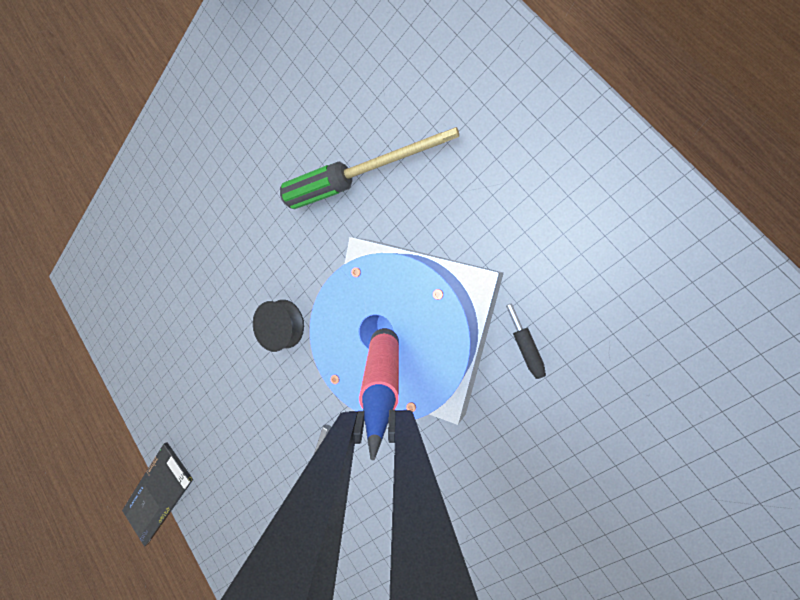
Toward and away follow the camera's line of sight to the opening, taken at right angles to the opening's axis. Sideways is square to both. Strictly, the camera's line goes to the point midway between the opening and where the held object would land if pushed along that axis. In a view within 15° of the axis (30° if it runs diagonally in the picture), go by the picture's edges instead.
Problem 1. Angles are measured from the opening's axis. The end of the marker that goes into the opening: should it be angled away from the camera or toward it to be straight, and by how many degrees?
Toward the camera, 13°
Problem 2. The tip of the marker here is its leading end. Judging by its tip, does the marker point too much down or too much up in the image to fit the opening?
up
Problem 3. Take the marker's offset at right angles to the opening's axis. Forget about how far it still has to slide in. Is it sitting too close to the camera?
Yes
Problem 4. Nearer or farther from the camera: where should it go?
farther
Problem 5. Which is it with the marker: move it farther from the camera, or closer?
Move it farther from the camera, 5 mm.
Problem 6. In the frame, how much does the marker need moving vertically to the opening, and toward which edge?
6 mm, toward the top edge
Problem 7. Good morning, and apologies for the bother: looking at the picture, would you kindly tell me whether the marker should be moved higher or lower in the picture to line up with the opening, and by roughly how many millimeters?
Higher, by 6 mm
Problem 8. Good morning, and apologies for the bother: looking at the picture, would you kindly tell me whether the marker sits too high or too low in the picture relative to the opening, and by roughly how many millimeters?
Too low, by 6 mm
